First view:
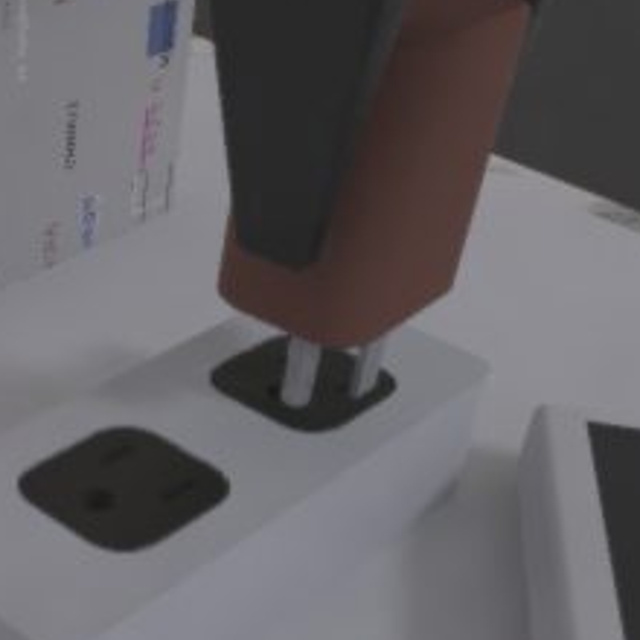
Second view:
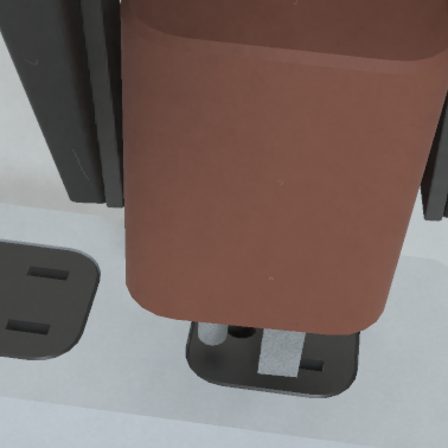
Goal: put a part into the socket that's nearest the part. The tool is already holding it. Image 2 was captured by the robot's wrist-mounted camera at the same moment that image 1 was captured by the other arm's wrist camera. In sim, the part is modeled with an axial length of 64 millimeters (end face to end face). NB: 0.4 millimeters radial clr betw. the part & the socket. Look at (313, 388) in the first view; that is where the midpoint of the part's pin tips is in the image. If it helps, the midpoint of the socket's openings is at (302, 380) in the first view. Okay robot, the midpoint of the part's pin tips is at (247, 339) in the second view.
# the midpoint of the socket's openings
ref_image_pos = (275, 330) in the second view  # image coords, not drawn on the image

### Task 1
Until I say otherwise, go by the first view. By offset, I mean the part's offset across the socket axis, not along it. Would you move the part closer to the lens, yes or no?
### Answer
No

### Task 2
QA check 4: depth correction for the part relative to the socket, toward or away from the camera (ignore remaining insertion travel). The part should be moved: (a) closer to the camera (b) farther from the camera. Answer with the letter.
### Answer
b

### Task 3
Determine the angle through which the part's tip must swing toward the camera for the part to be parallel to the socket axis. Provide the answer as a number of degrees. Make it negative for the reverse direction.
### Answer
-1

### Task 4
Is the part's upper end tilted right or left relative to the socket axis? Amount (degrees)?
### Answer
right, 1°

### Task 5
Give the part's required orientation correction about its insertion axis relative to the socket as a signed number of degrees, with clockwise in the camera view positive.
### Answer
4°

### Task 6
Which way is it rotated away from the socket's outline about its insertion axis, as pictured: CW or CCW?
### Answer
CCW
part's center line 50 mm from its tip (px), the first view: (377, 97)
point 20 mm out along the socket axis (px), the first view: (322, 277)
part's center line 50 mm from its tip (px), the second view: (280, 87)
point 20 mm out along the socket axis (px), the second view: (285, 246)
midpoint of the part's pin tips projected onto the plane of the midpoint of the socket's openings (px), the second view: (246, 349)
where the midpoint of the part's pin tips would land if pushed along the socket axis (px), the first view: (310, 400)

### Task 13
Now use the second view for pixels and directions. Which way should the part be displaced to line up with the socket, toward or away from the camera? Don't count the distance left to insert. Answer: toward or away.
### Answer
away

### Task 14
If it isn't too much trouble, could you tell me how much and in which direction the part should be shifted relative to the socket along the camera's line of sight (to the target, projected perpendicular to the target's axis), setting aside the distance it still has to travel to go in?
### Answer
4.7 mm away from the camera
